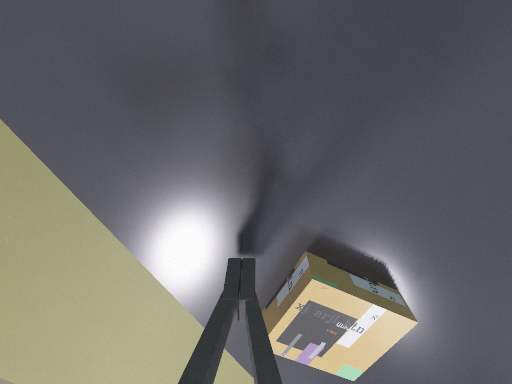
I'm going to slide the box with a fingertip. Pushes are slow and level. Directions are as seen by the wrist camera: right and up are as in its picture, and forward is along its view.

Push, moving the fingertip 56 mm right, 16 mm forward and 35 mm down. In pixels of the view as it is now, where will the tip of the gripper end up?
[327, 314]

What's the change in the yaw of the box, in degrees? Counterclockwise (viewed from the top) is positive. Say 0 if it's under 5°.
0

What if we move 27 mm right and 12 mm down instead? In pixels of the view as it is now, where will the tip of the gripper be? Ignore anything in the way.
[286, 288]
